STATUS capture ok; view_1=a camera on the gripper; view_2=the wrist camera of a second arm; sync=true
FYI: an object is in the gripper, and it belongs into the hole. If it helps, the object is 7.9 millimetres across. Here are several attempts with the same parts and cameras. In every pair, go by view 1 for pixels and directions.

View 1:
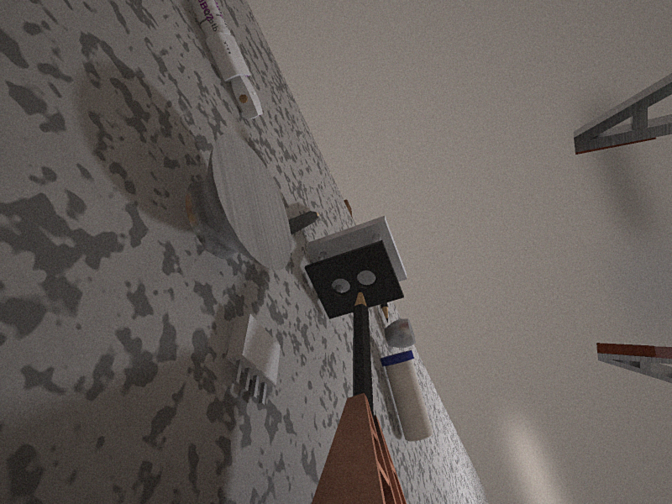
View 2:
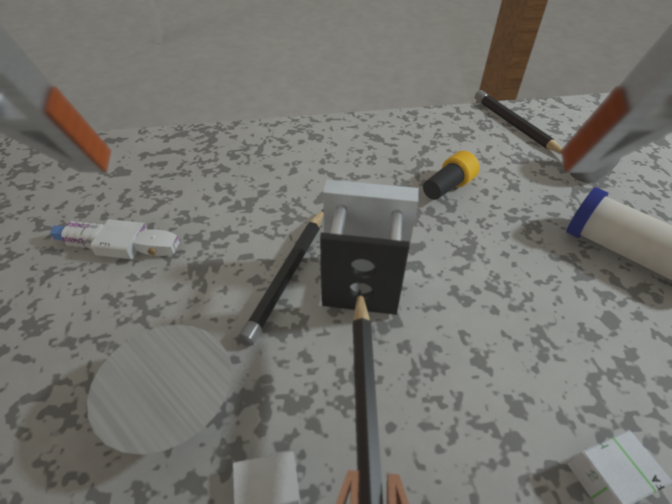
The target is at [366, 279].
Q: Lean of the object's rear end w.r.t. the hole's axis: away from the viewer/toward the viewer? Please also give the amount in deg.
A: 7° away
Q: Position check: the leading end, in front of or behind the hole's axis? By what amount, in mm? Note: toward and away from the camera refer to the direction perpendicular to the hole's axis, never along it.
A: 1 mm behind
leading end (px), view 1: [360, 289]

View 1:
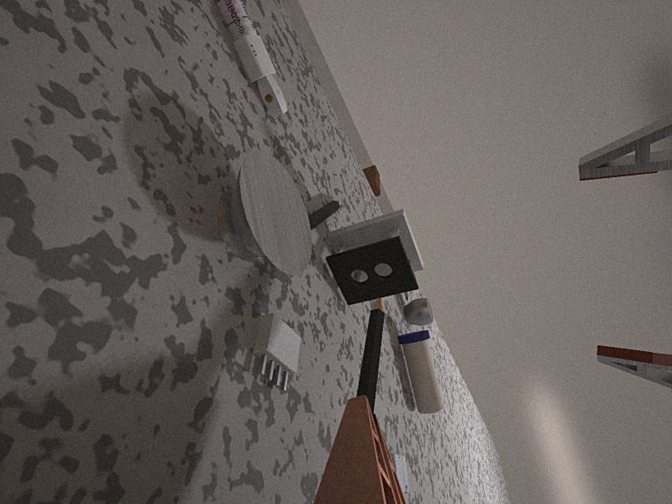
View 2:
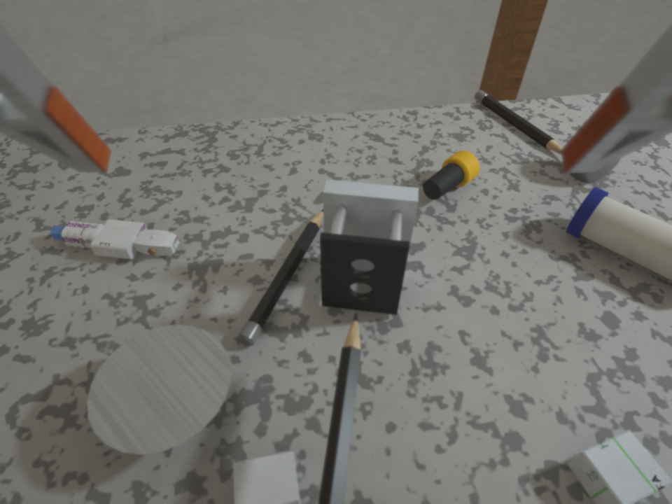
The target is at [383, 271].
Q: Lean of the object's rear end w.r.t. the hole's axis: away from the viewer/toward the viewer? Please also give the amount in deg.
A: 0°
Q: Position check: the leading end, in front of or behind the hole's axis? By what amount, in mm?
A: 0 mm
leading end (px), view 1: [379, 294]

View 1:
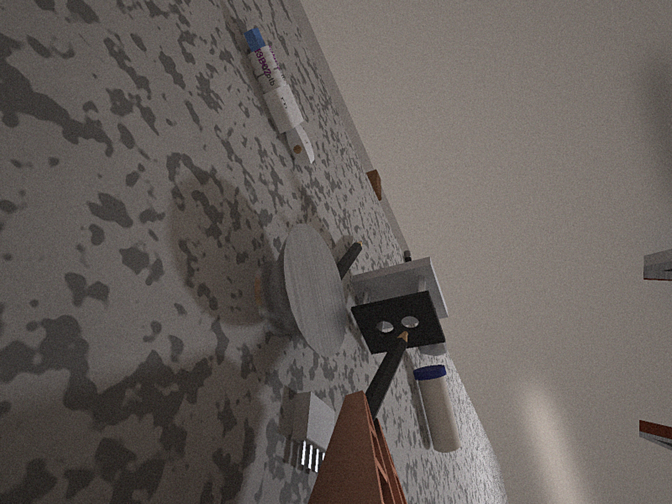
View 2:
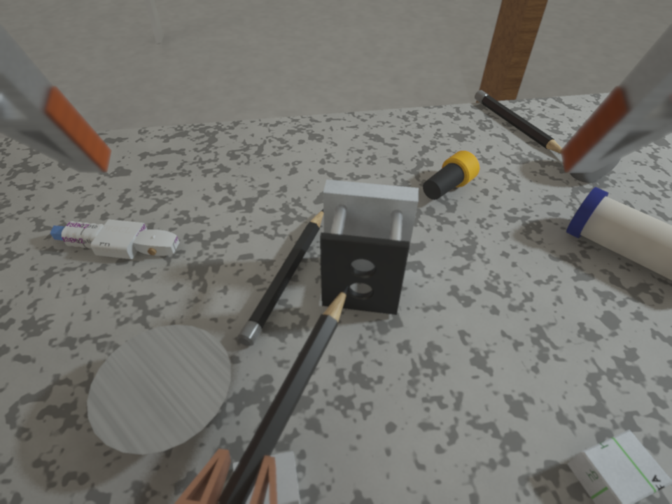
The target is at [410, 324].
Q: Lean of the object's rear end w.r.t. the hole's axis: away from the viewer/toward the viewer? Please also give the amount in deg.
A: 14° toward
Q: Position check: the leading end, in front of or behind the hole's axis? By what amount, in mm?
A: 5 mm in front
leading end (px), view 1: [407, 329]

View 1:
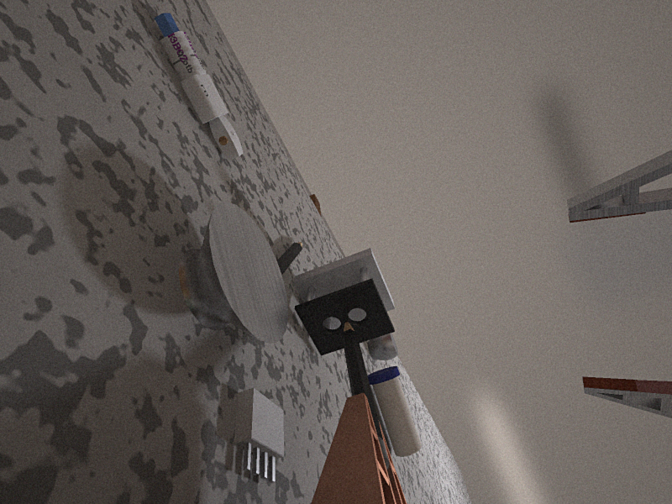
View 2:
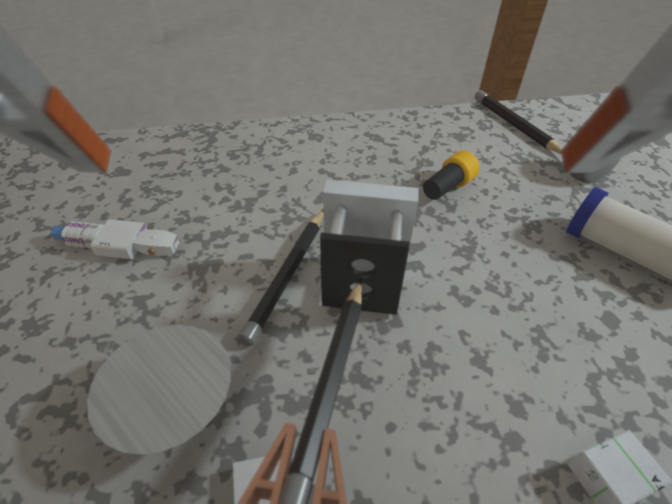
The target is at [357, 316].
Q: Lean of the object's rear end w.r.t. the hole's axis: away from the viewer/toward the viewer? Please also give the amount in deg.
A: 8° toward
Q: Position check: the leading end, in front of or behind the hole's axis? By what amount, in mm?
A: 2 mm behind
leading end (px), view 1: [346, 320]
